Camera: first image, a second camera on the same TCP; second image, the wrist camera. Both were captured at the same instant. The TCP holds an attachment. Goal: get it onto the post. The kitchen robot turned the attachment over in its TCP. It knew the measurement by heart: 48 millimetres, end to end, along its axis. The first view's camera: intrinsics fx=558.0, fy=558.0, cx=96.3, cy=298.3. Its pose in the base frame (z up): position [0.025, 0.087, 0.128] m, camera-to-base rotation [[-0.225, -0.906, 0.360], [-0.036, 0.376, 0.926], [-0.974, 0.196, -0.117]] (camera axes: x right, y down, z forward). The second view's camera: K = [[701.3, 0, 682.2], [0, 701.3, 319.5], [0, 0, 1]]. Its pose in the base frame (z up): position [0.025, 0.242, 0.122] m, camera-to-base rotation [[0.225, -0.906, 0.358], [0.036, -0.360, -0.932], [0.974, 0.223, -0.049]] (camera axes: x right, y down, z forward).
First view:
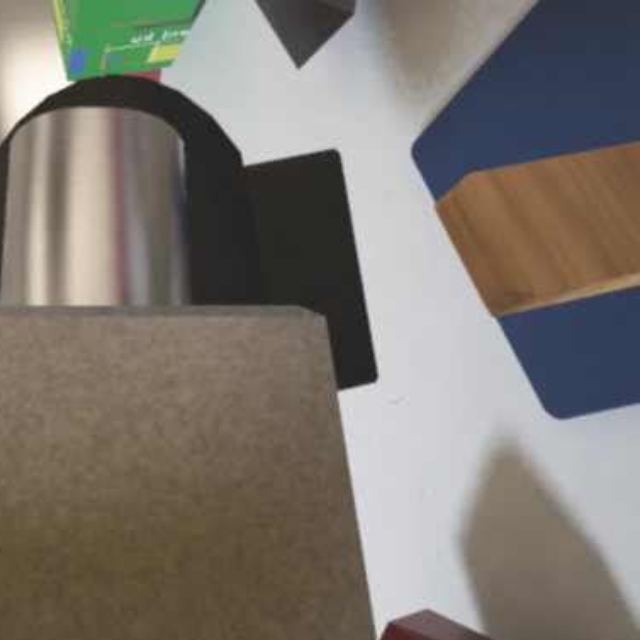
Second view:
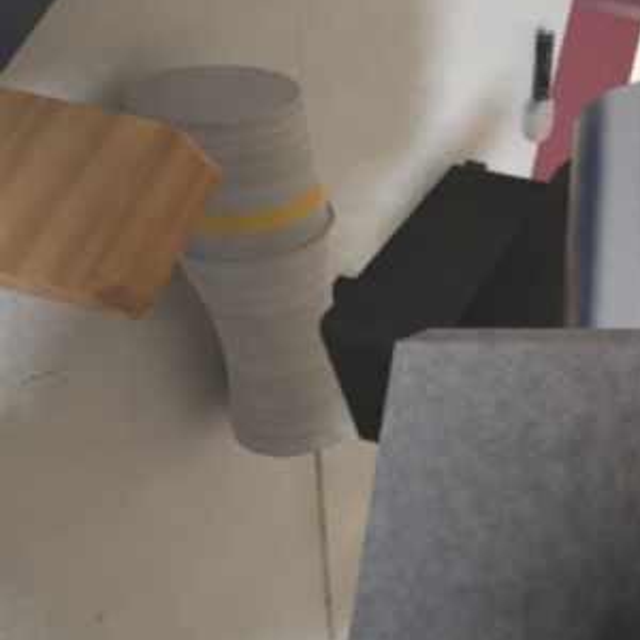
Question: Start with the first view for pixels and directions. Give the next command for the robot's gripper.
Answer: Swing the attachment's tail end 2 degrees toward the viewer, pivoting on its leading end. Turn it 25 degrees anticlockwise, as seen from its tail end. Move the attachment 2 mm toward the bottom of the picture and 5 mm away from the viewer. Then push it straight on.

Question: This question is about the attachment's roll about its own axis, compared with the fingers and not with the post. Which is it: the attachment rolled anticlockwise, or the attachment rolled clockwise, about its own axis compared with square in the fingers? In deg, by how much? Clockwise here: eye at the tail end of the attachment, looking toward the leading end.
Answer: Clockwise, 25 degrees
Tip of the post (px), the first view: [469, 248]
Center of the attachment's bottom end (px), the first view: [323, 267]
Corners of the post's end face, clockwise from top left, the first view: [435, 211], [456, 192], [509, 290], [483, 304]
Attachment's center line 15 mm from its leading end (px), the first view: [227, 287]
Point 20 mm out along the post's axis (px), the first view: [356, 271]
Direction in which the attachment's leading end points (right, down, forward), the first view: [0.98, -0.20, 0.08]
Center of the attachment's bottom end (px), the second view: [409, 294]
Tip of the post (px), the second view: [173, 227]
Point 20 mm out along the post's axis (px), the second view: [333, 264]
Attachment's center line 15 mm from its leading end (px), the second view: [526, 318]
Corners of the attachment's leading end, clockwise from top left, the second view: [454, 158], [472, 275], [359, 444], [313, 323]
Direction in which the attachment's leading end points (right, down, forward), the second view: [-0.98, -0.20, 0.08]
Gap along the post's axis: 28 mm
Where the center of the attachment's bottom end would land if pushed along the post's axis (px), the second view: [198, 245]
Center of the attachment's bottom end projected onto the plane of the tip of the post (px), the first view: [490, 233]

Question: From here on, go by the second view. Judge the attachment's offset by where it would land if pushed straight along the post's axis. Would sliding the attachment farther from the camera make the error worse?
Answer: Yes

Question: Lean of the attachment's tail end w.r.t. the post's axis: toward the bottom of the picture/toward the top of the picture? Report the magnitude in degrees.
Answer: Up, 1 degree
